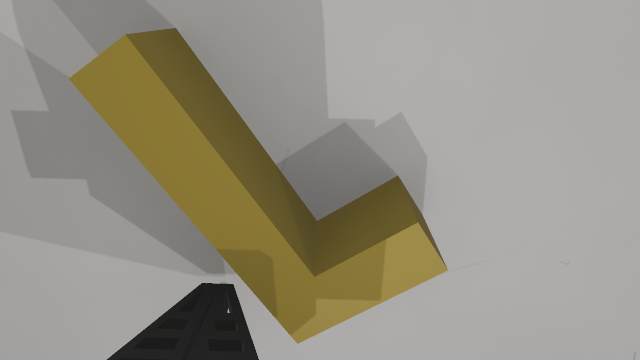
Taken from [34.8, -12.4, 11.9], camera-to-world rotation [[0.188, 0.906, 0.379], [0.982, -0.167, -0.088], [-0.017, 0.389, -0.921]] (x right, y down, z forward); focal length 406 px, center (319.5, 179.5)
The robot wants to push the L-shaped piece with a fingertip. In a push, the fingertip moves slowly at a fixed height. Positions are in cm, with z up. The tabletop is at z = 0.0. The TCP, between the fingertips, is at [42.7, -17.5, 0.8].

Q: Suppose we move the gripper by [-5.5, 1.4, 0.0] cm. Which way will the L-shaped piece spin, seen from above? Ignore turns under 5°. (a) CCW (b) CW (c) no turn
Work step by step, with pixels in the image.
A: The push goes from [218, 291] to [210, 127].
In the image, it goes mostly up.
The center of mass is at [274, 202]. Projected to the push's height, it's at [277, 192].
The push's line passes left of the center of mass.
Pushing up, left of the center of mass, turns it clockwise.
Answer: b
